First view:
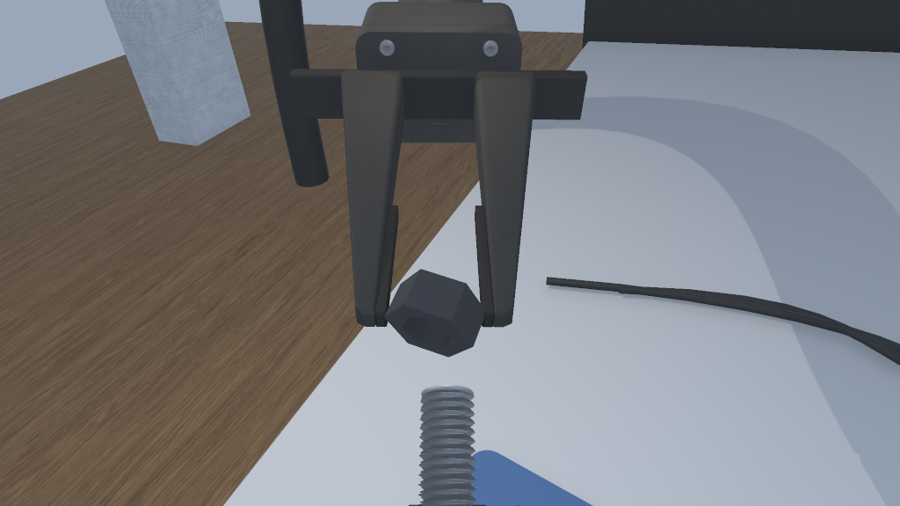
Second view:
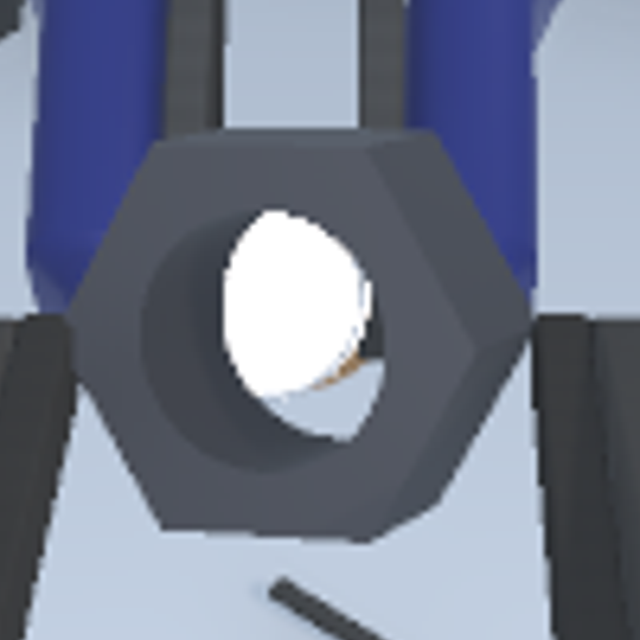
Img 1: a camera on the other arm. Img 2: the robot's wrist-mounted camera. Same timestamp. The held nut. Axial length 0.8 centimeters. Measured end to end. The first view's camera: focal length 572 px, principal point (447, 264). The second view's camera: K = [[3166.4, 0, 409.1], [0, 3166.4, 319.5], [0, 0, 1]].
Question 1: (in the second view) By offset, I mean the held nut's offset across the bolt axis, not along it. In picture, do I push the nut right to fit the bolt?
No

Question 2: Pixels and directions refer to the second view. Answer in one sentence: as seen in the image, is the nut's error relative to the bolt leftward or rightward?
Its error is rightward.

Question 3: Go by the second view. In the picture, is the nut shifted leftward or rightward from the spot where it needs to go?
It's shifted rightward.

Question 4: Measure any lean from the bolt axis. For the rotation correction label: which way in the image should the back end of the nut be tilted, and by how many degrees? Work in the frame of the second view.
Right, 20°

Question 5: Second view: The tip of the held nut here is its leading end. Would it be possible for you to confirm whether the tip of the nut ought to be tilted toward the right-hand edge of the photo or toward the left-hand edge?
It ought to be tilted toward the left-hand edge.

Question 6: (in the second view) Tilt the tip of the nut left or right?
Left

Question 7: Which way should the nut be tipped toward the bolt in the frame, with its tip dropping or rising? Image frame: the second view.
dropping
